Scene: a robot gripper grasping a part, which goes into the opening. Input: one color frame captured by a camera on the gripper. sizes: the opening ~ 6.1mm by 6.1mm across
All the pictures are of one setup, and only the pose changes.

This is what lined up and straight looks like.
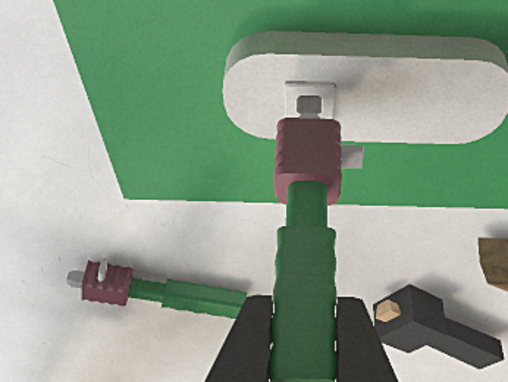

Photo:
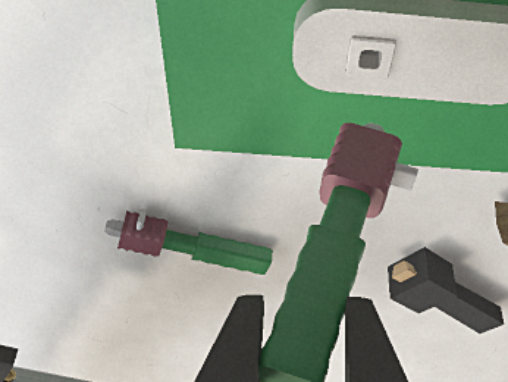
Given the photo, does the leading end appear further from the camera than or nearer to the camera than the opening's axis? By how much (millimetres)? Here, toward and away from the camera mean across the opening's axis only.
nearer, 2.0 mm
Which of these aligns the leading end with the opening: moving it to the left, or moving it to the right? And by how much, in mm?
right, 0.3 mm
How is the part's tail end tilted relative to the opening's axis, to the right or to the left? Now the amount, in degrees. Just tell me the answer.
left, 15°
